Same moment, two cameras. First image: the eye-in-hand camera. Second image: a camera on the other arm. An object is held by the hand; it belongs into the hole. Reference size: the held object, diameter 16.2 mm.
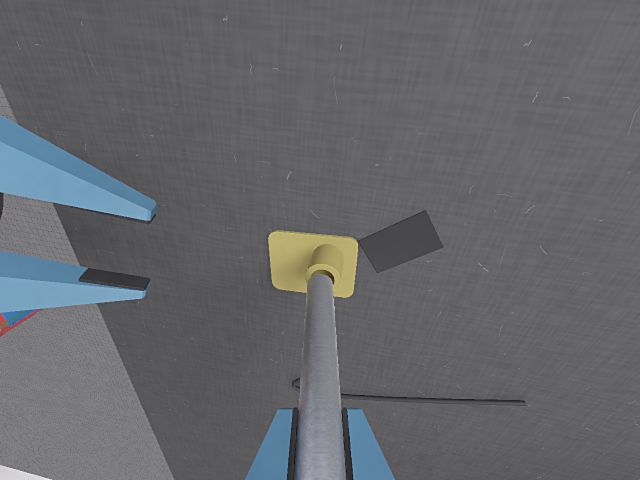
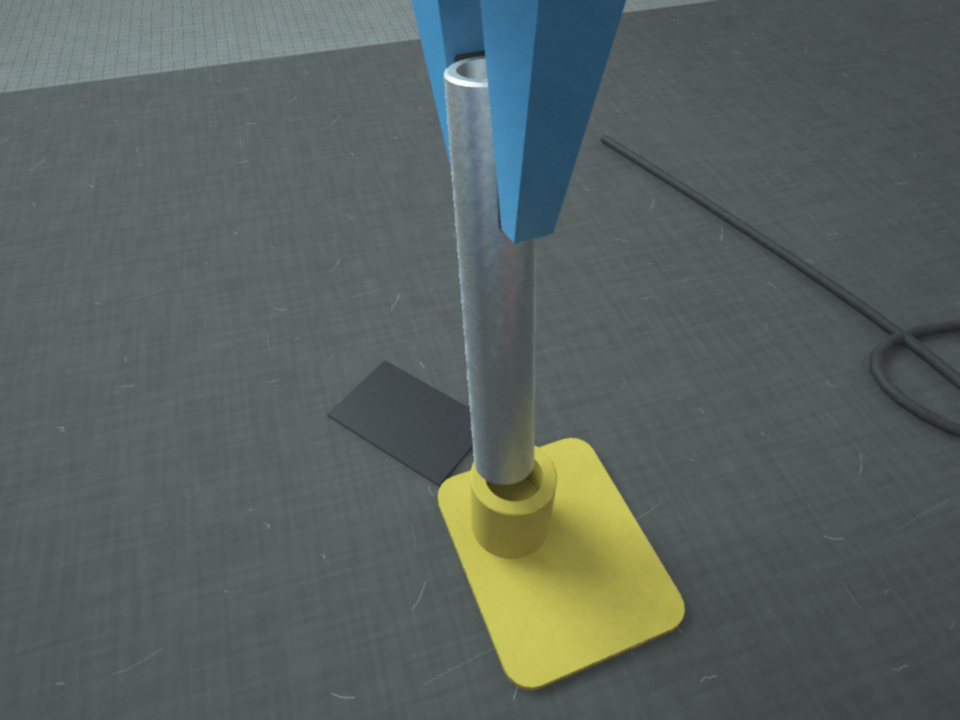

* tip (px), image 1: (319, 284)
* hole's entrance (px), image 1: (322, 279)
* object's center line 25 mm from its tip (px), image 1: (319, 313)
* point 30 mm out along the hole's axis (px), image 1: (314, 311)
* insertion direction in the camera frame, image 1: [0.16, -0.47, 0.87]
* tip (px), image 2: (504, 461)
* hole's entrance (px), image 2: (513, 475)
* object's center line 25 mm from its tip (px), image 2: (501, 392)
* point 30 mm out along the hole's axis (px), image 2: (518, 411)
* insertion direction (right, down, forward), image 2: [0.00, 0.66, 0.75]
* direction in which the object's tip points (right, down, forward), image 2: [0.05, 0.77, 0.64]
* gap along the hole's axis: 9.7 mm
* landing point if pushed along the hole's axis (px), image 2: (503, 480)
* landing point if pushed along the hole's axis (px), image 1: (322, 275)

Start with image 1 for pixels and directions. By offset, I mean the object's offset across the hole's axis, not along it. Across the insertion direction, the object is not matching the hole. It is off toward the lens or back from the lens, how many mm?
Toward the lens, 3.3 mm.

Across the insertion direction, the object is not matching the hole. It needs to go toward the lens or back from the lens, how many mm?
Back from the lens, 3.3 mm.

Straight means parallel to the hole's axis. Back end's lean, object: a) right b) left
a

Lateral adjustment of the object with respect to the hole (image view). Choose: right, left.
Right

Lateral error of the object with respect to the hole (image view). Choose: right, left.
Left

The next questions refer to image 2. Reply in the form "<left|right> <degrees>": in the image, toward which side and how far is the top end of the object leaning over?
left 4

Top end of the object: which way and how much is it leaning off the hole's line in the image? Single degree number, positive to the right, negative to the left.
-4°
